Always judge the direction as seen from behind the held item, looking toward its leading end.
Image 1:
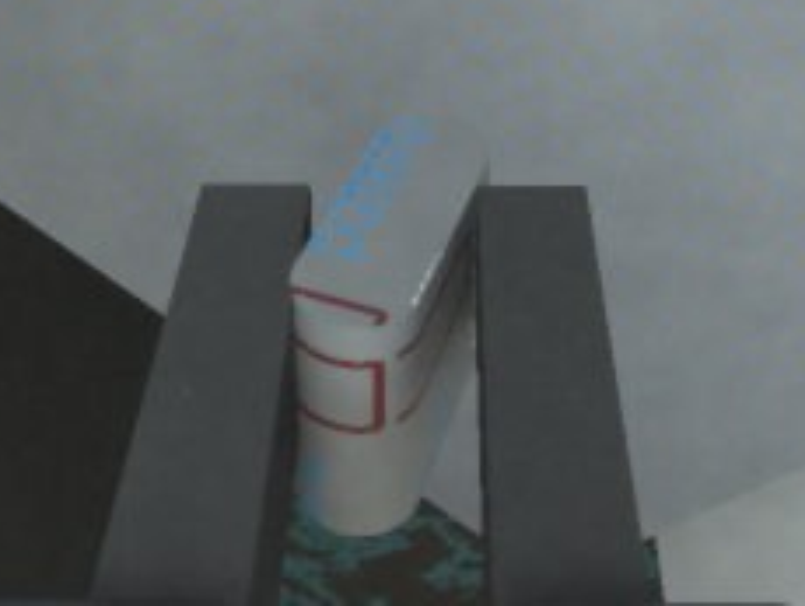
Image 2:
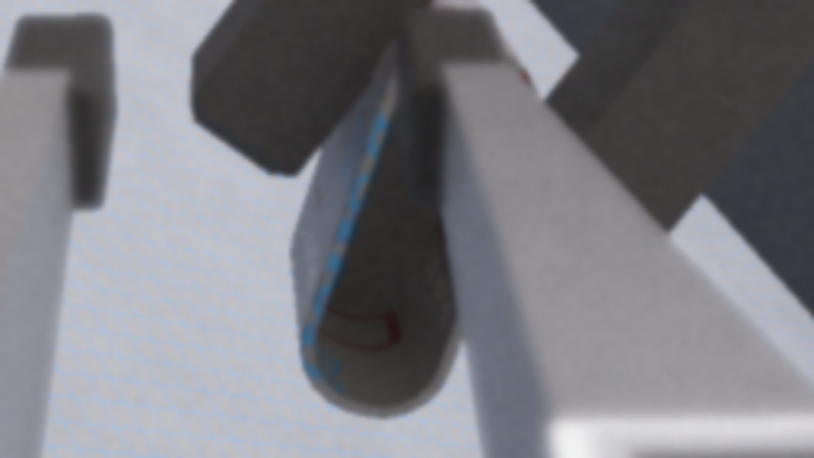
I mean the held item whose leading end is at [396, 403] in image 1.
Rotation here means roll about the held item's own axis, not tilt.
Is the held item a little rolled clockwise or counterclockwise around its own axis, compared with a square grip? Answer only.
clockwise
